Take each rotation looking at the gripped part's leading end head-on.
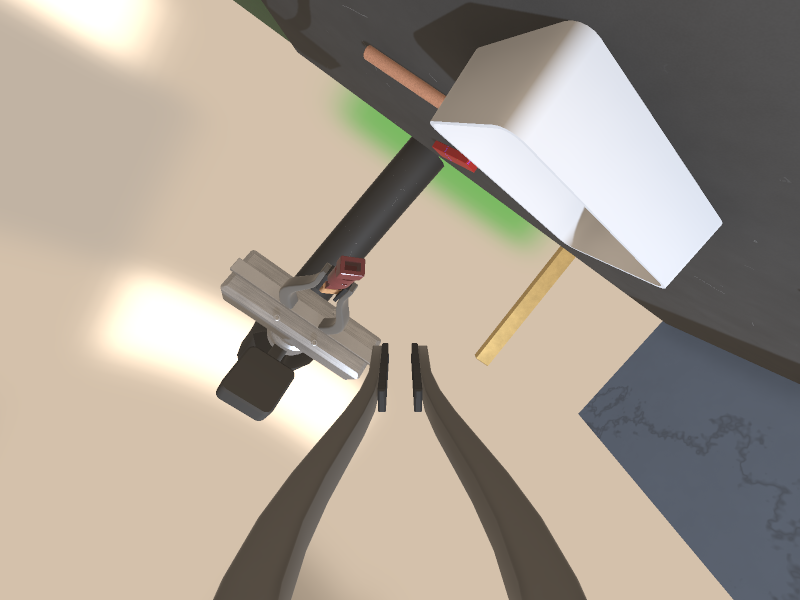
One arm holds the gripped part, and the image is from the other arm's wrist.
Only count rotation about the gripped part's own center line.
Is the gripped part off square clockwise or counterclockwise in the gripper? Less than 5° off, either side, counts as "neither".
counterclockwise
